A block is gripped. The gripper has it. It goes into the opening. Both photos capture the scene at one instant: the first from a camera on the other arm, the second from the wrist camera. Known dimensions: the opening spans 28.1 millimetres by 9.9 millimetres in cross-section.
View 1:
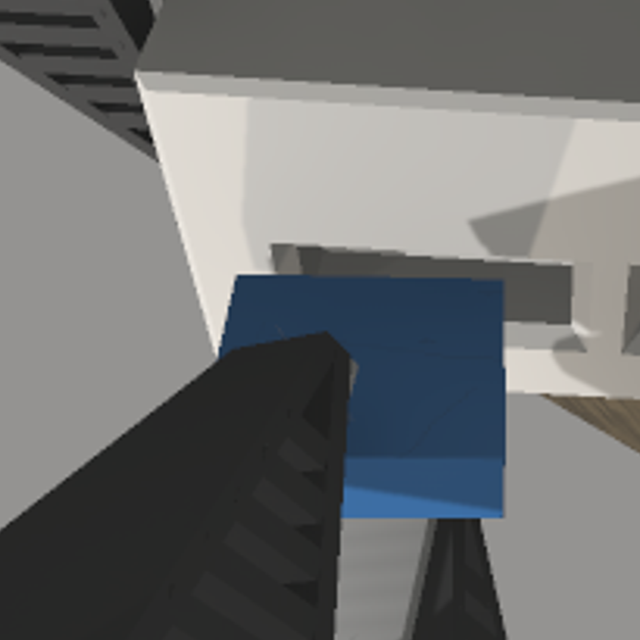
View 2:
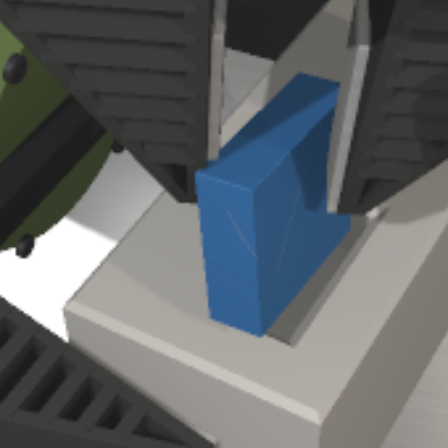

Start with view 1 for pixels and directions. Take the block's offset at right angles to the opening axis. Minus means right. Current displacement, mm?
6.0 mm
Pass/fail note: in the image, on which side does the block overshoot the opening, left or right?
Left
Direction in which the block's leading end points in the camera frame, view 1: [-0.07, -0.70, 0.72]
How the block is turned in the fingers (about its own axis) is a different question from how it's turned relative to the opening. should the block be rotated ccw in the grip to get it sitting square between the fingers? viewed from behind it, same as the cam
yes
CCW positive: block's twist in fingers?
-29°
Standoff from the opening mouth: 1.7 mm
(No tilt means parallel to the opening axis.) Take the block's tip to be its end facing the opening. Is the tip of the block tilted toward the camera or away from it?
away
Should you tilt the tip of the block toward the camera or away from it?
toward
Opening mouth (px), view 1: (435, 300)
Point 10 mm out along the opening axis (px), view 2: (306, 207)
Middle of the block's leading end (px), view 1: (374, 306)
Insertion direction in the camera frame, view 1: [0.02, -0.77, 0.64]
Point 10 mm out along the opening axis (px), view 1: (423, 374)
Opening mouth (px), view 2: (303, 255)
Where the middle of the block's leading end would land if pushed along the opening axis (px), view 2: (282, 281)
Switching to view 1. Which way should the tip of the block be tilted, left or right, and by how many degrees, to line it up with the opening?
Right, 4 degrees
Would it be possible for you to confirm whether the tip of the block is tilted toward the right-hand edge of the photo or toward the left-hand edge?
It is tilted toward the left-hand edge.
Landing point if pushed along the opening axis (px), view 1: (376, 294)
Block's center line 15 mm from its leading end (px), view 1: (362, 411)
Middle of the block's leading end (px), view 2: (282, 273)
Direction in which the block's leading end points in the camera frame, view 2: [0.06, 0.70, 0.71]
